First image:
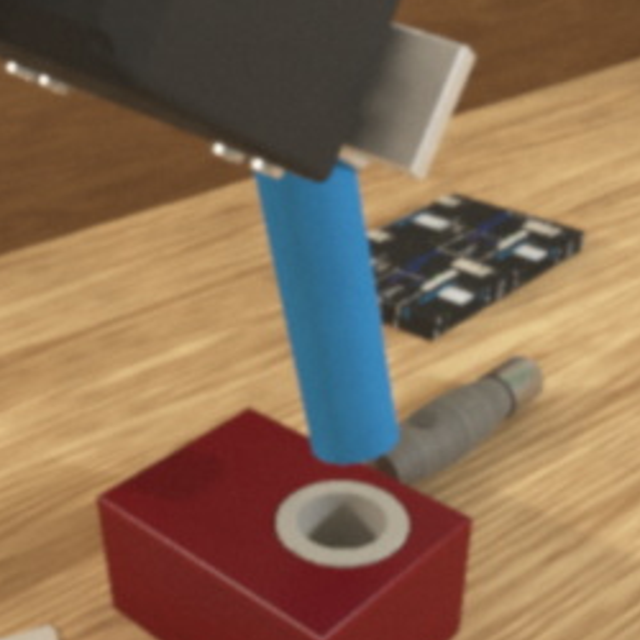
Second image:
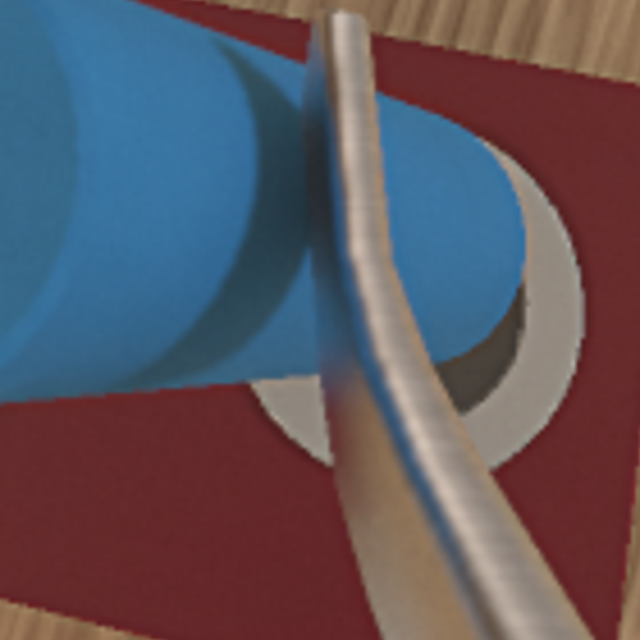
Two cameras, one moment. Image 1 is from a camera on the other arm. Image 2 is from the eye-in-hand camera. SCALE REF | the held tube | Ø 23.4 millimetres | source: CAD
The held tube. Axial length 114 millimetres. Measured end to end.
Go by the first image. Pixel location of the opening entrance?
(341, 519)
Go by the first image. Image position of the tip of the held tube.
(355, 441)
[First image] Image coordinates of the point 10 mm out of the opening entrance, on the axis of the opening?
(342, 491)
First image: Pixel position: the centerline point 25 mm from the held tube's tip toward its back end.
(339, 356)
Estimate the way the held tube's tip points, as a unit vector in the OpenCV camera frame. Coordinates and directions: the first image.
[0.21, 0.85, 0.48]
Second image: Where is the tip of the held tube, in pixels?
(402, 235)
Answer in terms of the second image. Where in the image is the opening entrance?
(402, 297)
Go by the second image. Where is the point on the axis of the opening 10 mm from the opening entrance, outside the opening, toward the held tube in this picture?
(400, 295)
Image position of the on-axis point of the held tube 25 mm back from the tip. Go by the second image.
(334, 225)
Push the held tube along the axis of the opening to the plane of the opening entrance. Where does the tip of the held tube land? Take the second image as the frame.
(407, 244)
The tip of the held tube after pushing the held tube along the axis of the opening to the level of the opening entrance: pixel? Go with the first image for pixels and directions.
(353, 510)
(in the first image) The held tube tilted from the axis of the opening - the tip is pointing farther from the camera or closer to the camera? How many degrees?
5° closer
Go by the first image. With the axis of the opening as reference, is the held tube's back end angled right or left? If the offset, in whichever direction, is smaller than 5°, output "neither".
left
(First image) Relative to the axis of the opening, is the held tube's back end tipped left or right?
left
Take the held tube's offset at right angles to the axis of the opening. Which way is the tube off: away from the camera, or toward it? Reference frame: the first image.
away
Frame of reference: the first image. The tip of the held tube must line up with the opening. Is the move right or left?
left
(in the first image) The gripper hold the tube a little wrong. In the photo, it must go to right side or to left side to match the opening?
Left side
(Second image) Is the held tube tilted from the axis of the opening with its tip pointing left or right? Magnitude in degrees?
12° right
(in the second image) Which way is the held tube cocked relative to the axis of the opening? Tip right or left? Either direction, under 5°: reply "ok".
right
